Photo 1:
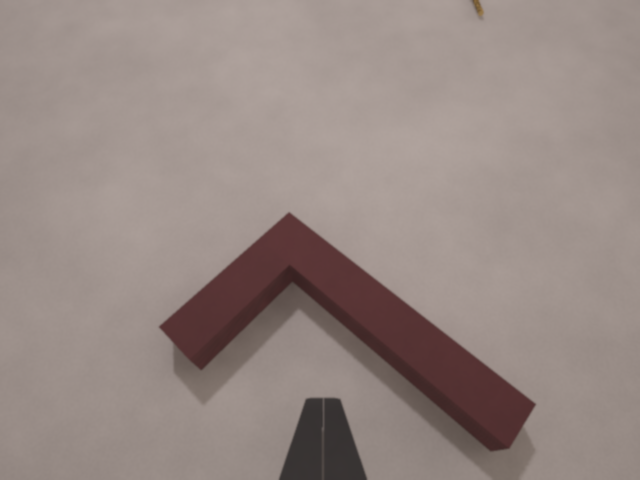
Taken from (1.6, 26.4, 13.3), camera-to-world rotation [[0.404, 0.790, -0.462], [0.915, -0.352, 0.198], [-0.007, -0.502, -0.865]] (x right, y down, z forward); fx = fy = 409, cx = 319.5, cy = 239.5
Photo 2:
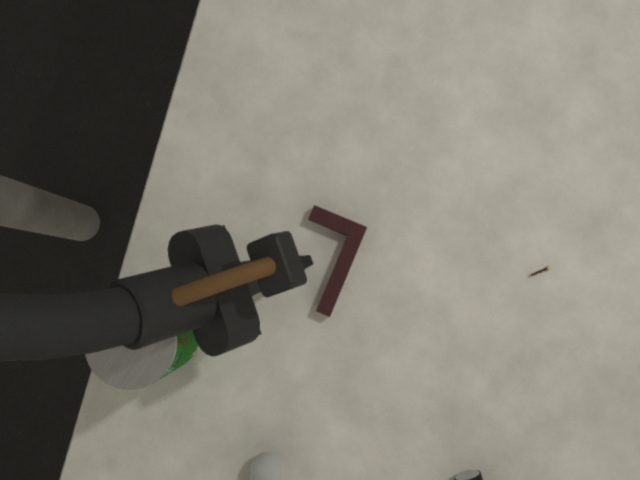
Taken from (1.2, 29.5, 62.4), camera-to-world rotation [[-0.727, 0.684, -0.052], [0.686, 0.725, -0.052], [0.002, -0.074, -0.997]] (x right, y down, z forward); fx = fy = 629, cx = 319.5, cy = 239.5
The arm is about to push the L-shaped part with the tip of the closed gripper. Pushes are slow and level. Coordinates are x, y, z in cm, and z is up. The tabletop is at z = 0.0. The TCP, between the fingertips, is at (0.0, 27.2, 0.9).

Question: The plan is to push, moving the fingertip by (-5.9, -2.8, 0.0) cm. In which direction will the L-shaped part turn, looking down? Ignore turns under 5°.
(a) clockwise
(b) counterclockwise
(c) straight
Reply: a
